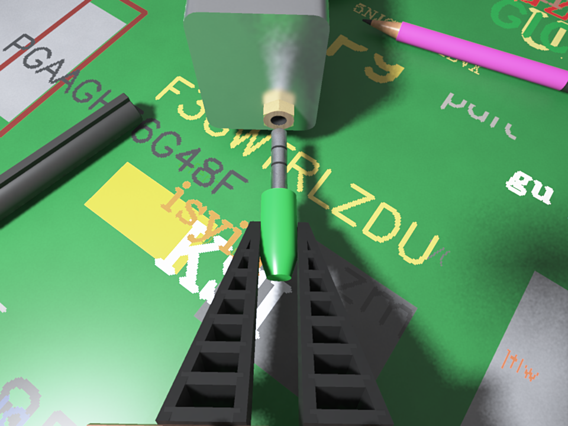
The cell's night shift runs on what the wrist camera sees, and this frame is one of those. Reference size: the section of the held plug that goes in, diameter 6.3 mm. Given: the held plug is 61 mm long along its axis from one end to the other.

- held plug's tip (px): [279, 131]
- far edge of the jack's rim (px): [278, 125]
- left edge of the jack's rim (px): [270, 120]
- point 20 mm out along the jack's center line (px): [277, 163]
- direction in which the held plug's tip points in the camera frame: [0.00, -0.90, 0.43]
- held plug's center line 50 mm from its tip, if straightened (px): [276, 248]
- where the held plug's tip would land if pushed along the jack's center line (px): [279, 125]

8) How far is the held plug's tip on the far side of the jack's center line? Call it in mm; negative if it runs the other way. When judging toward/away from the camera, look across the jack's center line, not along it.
3.1

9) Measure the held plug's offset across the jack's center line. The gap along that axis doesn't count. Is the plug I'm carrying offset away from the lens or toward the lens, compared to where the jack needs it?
It's offset away from the lens.

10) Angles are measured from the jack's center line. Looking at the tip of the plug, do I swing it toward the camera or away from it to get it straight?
Toward

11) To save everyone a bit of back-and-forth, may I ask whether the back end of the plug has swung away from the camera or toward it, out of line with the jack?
Toward
